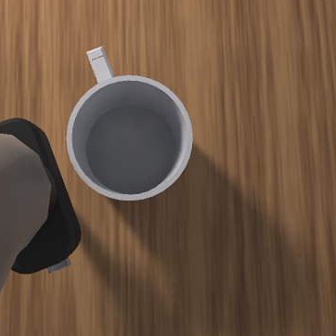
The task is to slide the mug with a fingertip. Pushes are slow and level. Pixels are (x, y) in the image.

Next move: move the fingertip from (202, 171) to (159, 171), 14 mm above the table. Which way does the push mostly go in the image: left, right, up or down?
left

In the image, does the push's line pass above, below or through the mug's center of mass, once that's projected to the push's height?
Below it

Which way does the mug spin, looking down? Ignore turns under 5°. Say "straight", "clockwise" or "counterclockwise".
clockwise
